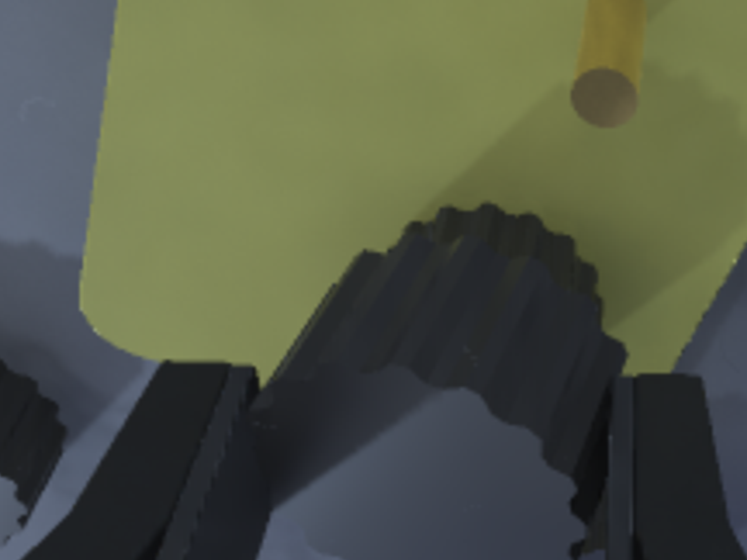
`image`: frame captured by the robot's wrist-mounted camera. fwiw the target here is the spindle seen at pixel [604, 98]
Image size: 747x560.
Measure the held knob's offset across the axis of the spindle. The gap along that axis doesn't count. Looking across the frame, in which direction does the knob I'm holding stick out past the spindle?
To the left.

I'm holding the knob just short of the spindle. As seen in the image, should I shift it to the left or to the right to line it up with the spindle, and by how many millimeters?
To the right, 8.7 mm

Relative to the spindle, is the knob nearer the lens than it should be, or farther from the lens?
Farther

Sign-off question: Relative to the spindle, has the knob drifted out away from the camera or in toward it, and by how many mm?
Out away from the camera, 16.9 mm

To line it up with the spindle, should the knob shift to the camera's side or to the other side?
the camera's side

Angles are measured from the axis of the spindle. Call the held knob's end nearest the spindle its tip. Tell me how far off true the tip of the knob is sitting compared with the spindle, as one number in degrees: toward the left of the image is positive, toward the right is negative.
-11°

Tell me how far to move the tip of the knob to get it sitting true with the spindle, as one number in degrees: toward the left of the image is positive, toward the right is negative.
11°

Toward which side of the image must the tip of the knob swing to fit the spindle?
Left
